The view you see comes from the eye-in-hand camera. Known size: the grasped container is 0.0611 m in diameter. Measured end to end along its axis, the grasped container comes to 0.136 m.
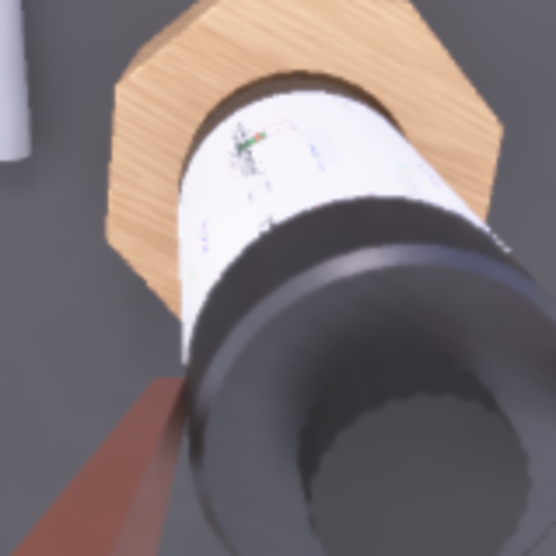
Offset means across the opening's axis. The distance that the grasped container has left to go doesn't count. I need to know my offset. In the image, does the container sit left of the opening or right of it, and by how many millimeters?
Left of it, 2 mm

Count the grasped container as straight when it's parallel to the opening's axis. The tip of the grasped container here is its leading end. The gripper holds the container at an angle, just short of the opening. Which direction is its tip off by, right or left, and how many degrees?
Left, 5 degrees

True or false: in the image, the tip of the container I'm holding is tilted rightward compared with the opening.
False

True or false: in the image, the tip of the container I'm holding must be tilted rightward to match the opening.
True
